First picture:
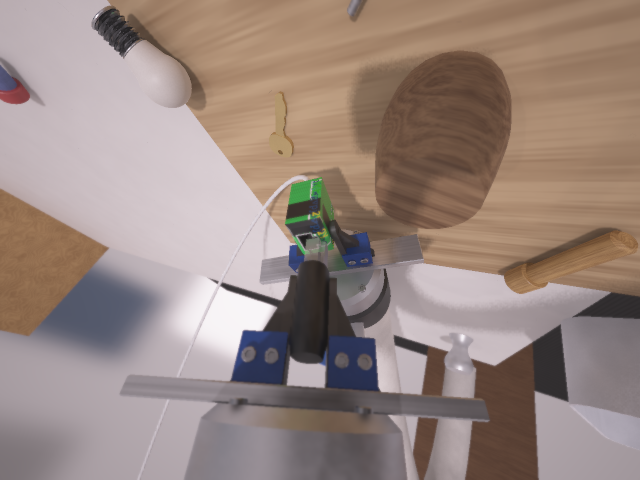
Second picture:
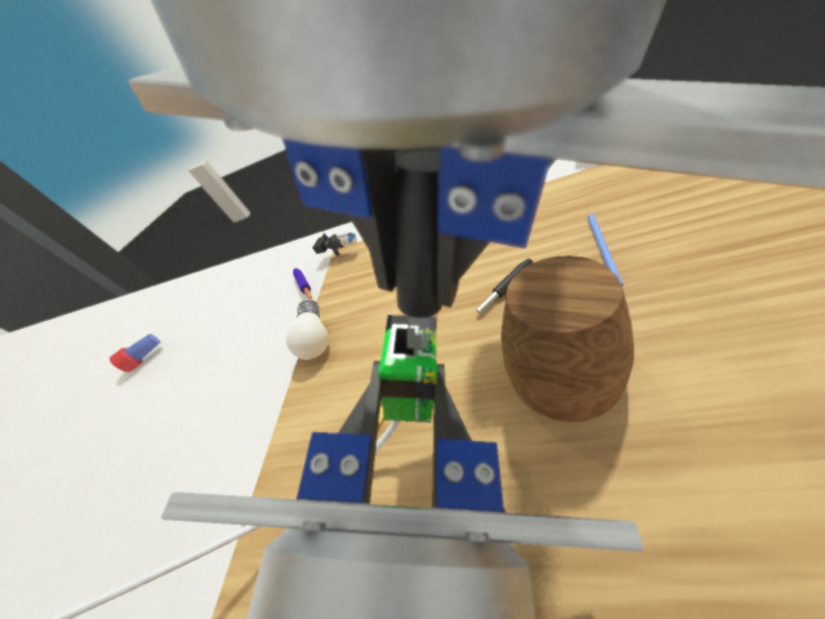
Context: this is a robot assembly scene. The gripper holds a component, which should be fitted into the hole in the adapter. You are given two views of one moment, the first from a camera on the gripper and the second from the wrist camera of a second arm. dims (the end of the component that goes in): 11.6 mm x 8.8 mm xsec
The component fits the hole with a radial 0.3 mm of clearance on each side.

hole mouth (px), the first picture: (307, 242)
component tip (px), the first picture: (316, 245)
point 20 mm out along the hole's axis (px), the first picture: (305, 275)
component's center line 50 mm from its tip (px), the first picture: (307, 348)
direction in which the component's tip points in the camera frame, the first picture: [0.05, -0.74, 0.67]
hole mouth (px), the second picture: (404, 340)
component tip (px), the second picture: (418, 335)
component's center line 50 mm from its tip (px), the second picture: (423, 177)
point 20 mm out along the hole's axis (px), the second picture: (403, 296)
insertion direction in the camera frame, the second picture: [-0.01, 0.72, 0.70]
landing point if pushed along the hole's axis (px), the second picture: (418, 341)
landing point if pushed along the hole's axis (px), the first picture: (316, 240)

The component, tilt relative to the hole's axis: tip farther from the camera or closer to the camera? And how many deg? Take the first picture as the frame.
farther, 2 deg

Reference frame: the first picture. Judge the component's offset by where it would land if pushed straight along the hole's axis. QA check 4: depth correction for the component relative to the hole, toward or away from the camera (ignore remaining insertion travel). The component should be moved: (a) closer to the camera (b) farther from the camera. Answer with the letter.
b

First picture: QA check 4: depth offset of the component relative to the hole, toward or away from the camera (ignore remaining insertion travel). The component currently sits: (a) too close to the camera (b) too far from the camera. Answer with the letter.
a

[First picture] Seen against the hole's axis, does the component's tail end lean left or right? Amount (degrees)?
left, 1 deg
